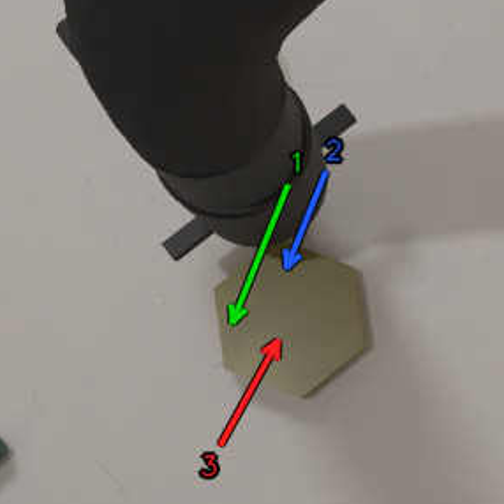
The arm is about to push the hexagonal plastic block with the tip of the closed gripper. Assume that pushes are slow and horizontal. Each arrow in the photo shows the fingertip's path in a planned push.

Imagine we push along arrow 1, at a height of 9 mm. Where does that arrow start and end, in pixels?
From (287, 186) to (232, 321)

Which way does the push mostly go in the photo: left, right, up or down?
down

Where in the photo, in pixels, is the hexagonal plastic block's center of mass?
(291, 319)

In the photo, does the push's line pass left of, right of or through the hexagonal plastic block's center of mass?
Left of it

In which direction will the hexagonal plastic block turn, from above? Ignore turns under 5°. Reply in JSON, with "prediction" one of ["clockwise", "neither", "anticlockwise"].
{"prediction": "anticlockwise"}
